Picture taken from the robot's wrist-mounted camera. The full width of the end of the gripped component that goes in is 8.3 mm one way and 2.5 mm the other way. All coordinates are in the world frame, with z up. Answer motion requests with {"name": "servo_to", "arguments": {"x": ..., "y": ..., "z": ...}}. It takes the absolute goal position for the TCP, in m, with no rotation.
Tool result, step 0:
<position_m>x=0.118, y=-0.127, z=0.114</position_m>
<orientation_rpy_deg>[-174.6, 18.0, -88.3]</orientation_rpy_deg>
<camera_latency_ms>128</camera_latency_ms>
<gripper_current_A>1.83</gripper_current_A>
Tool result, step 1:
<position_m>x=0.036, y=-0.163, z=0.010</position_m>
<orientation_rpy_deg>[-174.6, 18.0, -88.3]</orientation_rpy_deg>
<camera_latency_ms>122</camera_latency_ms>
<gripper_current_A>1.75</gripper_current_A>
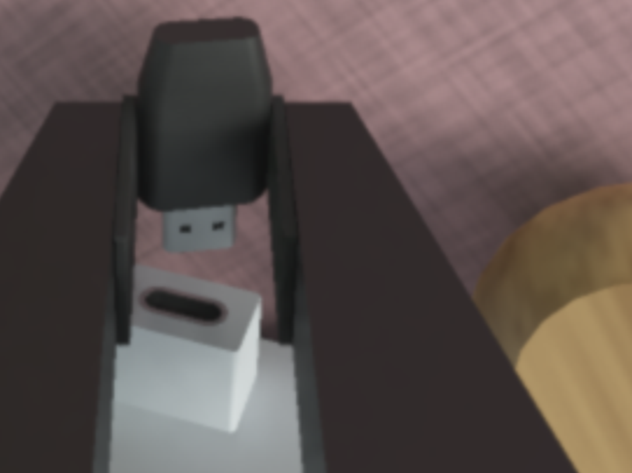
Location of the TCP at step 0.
x=0.118, y=-0.127, z=0.114
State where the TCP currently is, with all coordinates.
x=0.036, y=-0.163, z=0.010
